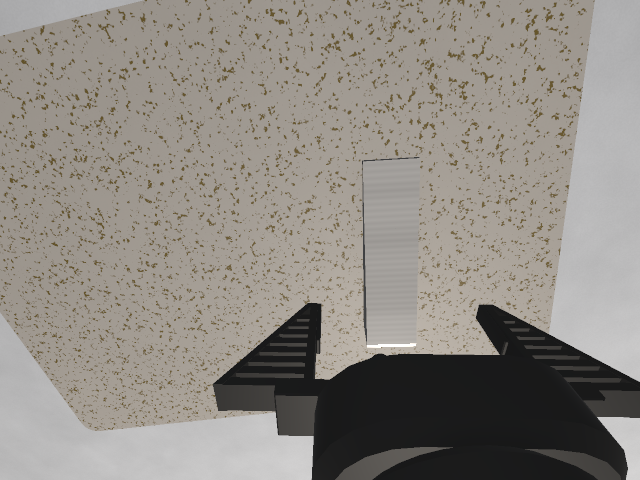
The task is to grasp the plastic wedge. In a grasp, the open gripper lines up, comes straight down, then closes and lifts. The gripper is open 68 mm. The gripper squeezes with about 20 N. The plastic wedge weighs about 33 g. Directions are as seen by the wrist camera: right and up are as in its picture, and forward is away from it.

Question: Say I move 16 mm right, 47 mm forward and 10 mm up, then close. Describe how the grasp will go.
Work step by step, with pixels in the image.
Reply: Open fingertips: [347, 275] and [464, 275]
Their height above the table: 5 mm
Way in: clear.
The fingers overlap it by 10 mm from their tips.
Width at the pads: 28 mm
Once gripped, the pads press on it head-on.
Weight: about 33 g
Center of mass: [389, 277], 0 mm horizontally from the middle of where it's gripped
The pads can hold that.
Answer: It's held firmly, and lifts cleanly.
